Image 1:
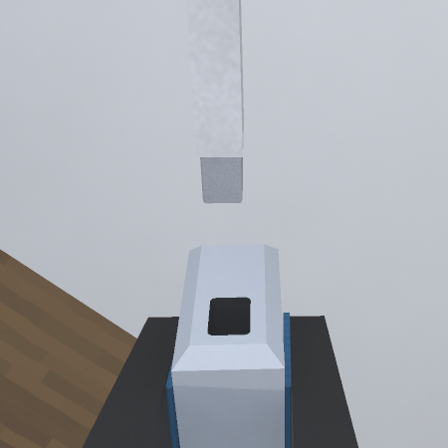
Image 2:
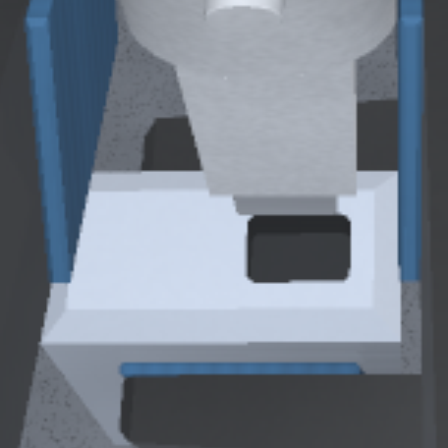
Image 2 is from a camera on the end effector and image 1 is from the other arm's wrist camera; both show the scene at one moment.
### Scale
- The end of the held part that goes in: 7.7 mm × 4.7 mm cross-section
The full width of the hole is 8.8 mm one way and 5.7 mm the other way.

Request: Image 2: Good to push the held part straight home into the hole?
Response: Yes. It's lined up and straight, so push it straight in.
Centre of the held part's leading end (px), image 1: (223, 189)
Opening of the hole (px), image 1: (229, 315)
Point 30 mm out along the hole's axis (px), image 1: (218, 103)
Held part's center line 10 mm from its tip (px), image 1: (220, 110)
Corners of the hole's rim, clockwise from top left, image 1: (210, 297), (250, 297), (250, 334), (207, 335)
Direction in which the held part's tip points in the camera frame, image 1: [-0.01, 0.83, 0.56]
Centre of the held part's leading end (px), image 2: (287, 186)
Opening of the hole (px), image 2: (298, 248)
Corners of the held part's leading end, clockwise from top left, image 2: (238, 156), (338, 156), (337, 216), (236, 216)
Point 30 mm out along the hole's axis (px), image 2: (281, 147)
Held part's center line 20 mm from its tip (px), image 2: (275, 105)
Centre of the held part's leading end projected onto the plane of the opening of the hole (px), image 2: (297, 246)
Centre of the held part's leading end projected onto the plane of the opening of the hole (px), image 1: (230, 315)
